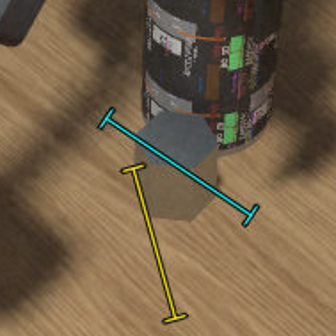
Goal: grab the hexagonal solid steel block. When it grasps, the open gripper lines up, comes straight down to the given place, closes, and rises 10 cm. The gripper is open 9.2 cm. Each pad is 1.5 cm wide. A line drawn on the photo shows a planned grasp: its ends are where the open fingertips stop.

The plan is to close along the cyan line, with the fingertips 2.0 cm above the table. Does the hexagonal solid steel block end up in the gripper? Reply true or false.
true
